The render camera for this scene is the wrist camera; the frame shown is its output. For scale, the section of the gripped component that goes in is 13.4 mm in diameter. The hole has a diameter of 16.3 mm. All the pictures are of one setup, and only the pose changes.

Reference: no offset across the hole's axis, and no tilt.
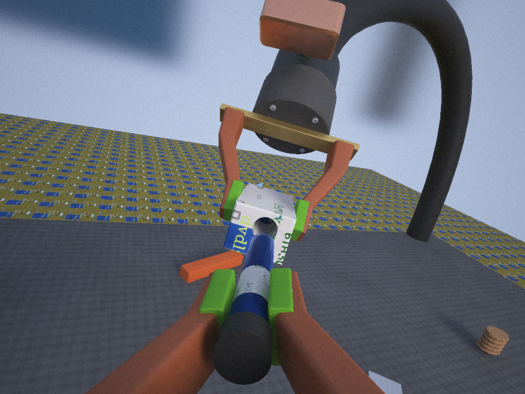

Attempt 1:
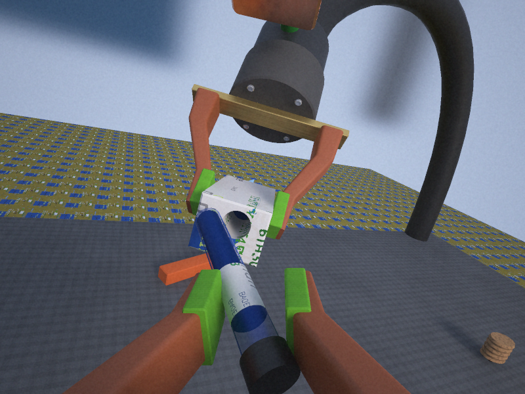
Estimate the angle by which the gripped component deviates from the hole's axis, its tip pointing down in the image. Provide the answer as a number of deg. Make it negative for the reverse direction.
-19

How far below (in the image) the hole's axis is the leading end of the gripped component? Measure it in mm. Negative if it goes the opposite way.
-6

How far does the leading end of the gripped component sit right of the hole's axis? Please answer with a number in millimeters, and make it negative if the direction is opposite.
-14

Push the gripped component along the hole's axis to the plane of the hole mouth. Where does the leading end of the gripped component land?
(211,213)

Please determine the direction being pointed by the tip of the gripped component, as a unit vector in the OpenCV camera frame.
[-0.37, -0.48, 0.80]

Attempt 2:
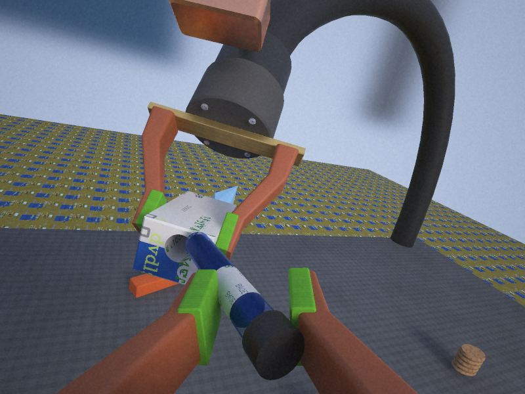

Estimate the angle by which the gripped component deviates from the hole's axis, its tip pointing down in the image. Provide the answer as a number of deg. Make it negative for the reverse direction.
-3

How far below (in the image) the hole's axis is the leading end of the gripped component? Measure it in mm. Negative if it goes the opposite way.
-5

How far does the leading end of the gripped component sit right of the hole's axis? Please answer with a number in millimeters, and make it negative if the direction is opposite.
11

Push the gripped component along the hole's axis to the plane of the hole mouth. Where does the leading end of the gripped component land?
(198,241)

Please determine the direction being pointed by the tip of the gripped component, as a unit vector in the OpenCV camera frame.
[-0.46, -0.22, 0.86]

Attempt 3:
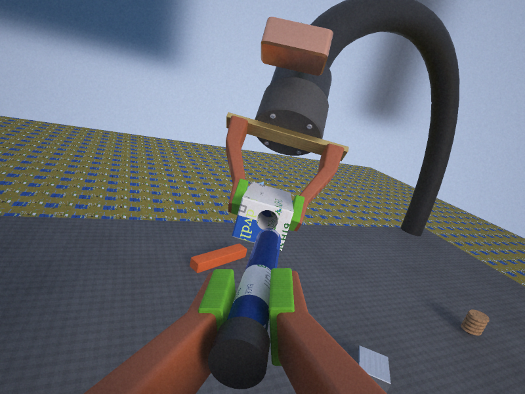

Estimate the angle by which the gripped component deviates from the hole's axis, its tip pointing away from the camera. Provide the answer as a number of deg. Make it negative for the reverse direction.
-3

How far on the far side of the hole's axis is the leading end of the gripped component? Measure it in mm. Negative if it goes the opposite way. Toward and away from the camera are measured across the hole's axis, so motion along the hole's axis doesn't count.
-8

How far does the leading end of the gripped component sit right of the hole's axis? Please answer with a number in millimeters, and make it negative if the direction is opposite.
3

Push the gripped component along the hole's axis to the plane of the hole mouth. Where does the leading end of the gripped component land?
(272,211)

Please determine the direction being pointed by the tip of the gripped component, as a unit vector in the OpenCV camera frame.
[0.11, -0.24, 0.96]

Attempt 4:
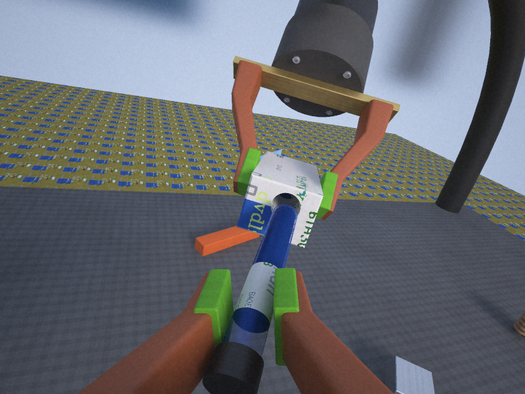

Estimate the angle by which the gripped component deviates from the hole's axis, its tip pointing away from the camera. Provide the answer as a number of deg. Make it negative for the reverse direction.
-15

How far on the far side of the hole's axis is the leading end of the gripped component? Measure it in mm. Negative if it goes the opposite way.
1

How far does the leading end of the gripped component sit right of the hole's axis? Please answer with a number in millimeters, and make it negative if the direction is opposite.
0

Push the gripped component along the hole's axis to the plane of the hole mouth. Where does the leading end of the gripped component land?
(286,209)

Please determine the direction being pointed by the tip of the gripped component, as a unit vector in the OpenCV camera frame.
[0.24, -0.51, 0.82]

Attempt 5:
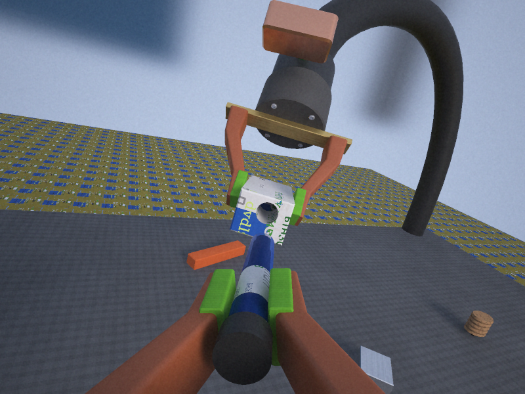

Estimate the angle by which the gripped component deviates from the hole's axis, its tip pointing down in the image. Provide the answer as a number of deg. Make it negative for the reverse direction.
0

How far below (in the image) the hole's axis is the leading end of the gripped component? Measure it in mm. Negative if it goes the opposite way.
4

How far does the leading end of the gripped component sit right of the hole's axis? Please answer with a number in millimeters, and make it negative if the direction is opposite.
0

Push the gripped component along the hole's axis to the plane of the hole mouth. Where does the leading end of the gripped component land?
(266,218)

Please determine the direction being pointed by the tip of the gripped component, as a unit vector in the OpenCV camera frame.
[0.06, -0.19, 0.98]

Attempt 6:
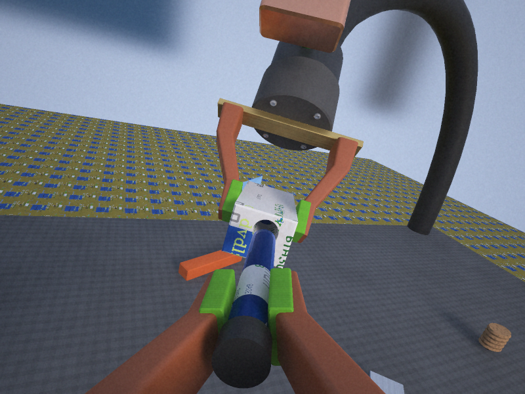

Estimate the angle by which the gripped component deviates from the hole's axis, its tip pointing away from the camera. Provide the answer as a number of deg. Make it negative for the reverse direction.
-1

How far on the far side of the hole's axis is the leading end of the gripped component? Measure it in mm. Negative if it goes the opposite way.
-2

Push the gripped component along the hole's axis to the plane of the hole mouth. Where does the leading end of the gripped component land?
(265,228)

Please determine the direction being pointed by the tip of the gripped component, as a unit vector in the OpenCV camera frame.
[0.07, -0.23, 0.97]

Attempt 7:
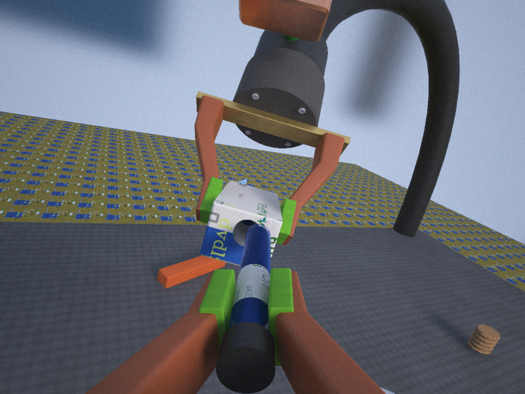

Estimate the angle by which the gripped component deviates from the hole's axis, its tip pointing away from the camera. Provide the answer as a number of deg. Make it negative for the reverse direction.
-5

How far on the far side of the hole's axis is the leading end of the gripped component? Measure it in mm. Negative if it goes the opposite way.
-2

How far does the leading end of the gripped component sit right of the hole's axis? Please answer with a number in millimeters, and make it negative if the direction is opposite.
6

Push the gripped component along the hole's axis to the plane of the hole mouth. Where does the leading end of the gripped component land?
(258,231)

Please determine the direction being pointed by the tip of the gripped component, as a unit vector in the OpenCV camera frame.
[0.02, -0.29, 0.96]
